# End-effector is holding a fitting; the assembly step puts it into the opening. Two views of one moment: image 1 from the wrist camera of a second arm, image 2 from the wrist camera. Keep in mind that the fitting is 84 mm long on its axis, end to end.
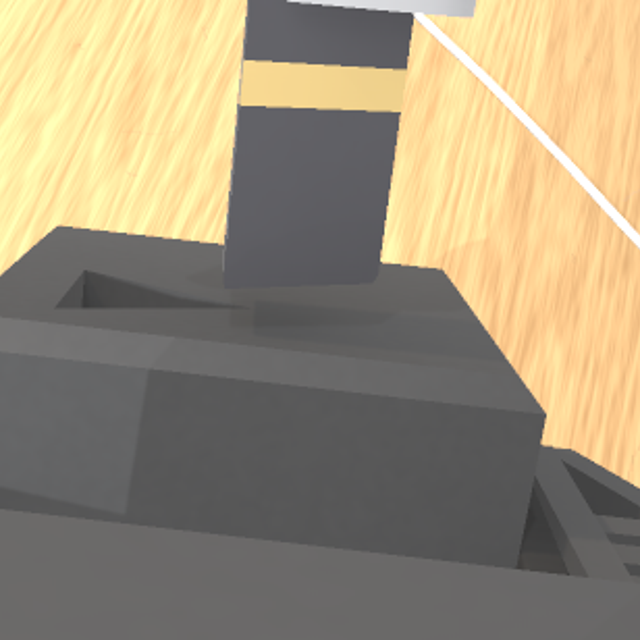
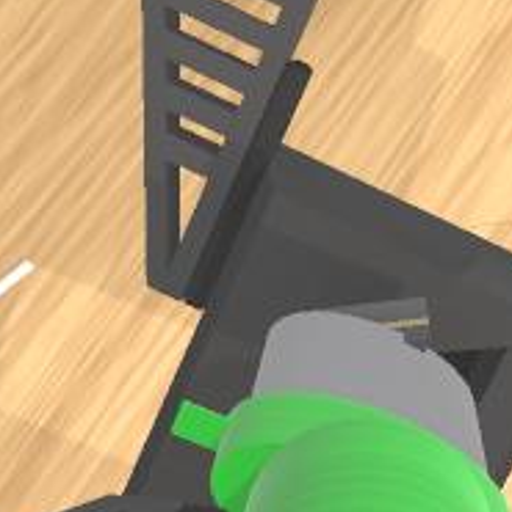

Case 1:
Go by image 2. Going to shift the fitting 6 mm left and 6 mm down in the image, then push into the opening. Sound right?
Not yet. That move goes the wrong way. Move the fitting 6 mm right and 6 mm down in the image. Then slide it straight in.
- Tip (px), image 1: (274, 274)
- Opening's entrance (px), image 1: (131, 294)
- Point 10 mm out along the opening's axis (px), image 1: (146, 119)
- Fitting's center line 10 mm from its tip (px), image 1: (294, 90)
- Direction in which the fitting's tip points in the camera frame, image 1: [-0.09, 0.93, 0.37]
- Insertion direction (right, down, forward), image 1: [-0.10, 0.94, 0.33]
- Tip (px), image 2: (372, 334)
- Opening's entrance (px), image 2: (442, 390)
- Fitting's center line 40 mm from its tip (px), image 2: (369, 463)
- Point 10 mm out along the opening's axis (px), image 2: (442, 422)
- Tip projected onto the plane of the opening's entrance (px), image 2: (372, 327)
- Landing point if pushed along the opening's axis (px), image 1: (268, 319)

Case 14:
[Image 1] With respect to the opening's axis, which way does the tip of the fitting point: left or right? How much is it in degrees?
Right, 1°

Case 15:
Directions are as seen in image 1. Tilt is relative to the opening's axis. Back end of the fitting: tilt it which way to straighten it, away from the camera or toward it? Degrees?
Away from the camera, 2°

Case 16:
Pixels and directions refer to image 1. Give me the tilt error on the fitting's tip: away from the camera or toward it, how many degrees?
Away from the camera, 2°
